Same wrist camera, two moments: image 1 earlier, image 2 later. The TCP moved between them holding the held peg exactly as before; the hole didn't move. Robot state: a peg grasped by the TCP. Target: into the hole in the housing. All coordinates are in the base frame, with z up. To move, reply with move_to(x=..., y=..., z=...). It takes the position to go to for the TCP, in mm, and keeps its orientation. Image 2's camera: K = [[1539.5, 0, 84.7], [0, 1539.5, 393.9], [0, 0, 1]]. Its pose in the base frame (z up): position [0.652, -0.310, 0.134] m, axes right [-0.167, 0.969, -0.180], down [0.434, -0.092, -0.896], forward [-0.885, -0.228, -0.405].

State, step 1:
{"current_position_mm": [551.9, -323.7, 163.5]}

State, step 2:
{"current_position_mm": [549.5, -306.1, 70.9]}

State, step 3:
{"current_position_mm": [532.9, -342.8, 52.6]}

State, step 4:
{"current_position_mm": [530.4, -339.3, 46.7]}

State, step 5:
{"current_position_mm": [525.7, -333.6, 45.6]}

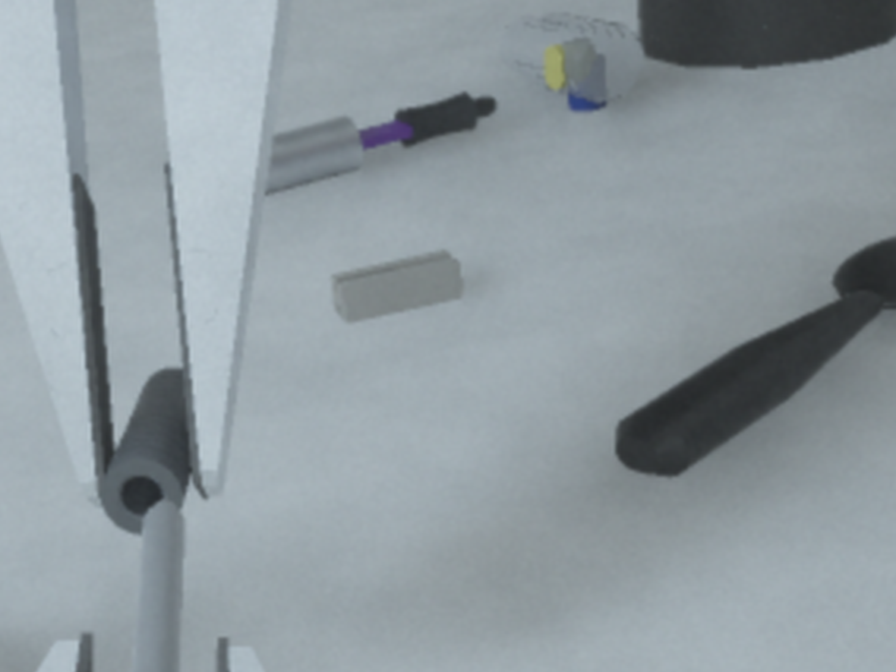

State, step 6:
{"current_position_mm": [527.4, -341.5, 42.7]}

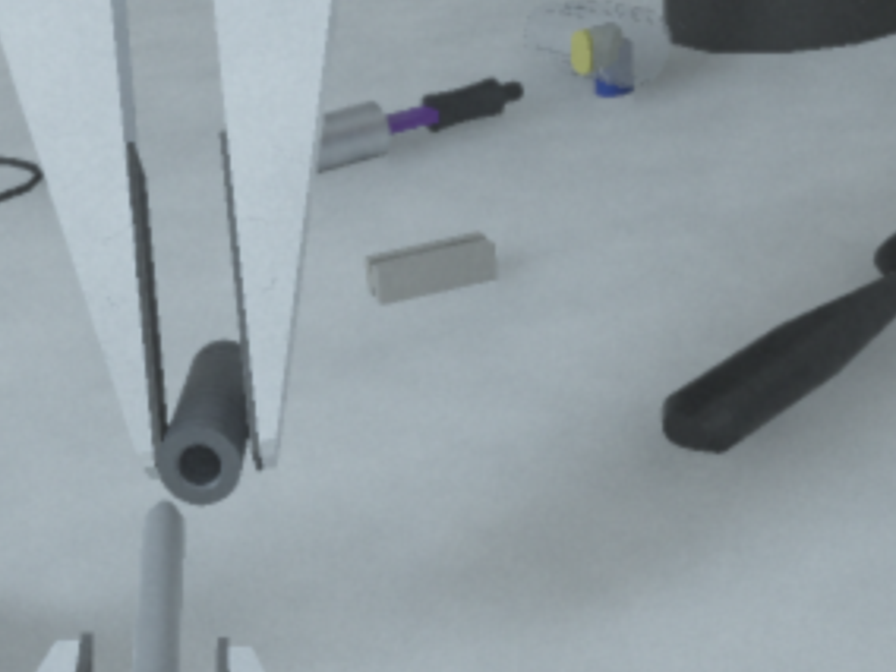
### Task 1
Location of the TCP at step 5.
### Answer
[525.7, -333.6, 45.6]
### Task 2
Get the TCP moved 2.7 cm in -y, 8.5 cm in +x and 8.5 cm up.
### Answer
move_to(x=612.4, y=-368.5, z=127.7)
